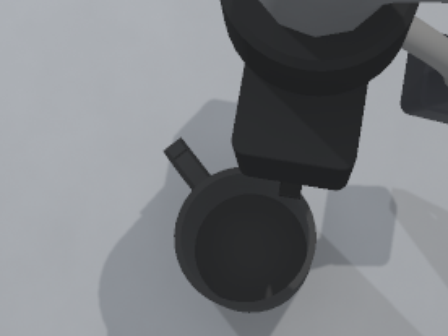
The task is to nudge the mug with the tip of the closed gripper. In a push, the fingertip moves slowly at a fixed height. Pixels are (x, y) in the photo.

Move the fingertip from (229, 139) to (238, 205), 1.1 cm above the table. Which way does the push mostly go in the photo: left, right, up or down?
down

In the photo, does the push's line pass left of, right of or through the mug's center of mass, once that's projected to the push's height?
Through it

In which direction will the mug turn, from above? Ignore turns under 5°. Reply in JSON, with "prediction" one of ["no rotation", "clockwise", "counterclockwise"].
{"prediction": "no rotation"}
